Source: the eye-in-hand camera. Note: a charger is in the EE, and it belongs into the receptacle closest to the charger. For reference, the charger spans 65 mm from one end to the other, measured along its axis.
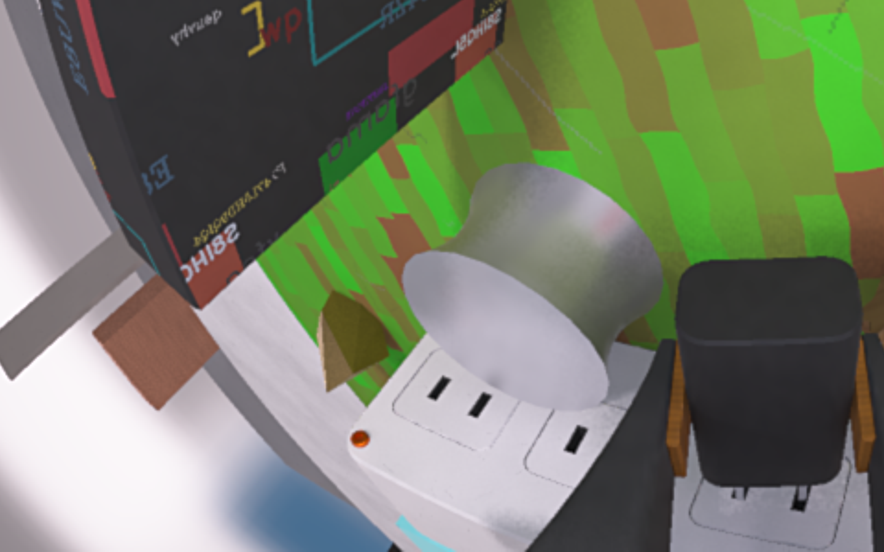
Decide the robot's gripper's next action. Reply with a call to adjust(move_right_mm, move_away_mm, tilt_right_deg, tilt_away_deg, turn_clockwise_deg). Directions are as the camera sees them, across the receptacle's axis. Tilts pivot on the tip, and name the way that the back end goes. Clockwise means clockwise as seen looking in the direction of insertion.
adjust(0.2, 0.3, 0, 0, 15)
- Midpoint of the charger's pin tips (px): (771,488)
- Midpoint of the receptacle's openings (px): (772,490)
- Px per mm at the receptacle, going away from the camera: 3.9
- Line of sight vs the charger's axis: 25°
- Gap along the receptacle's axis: 1.7 mm
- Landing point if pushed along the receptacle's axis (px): (771,491)
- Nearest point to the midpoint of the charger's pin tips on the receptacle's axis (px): (772,487)
